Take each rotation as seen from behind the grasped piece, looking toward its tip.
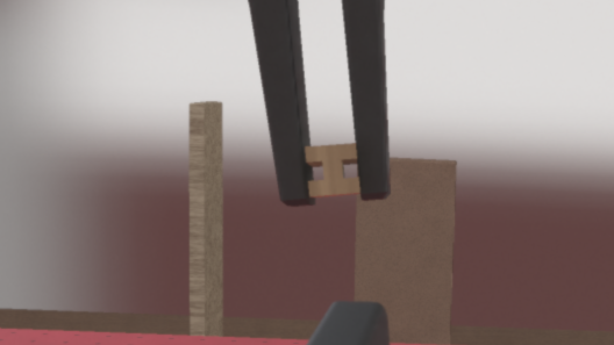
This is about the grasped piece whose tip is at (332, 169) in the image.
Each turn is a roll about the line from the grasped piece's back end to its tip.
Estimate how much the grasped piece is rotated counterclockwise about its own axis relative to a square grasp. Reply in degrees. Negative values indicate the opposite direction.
0
